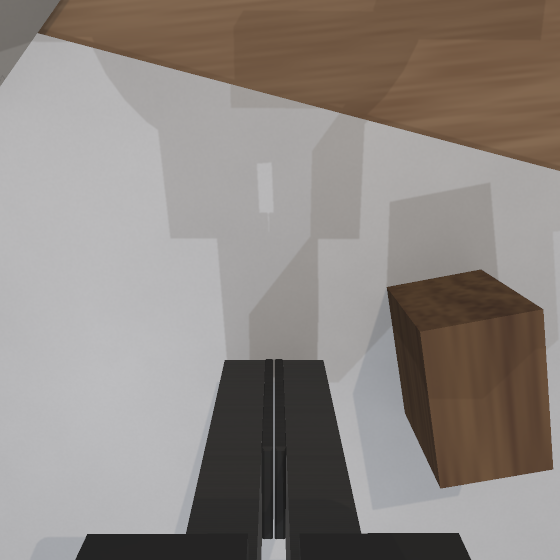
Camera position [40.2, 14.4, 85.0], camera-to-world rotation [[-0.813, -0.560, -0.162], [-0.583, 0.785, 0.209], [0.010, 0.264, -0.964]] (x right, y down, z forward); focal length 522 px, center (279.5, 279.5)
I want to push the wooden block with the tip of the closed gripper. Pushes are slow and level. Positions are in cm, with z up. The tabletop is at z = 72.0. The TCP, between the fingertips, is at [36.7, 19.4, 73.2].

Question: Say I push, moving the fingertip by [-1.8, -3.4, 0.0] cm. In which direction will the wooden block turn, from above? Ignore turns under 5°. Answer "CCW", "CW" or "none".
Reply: CW

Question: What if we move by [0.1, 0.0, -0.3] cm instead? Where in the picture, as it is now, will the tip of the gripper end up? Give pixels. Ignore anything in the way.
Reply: [272, 388]
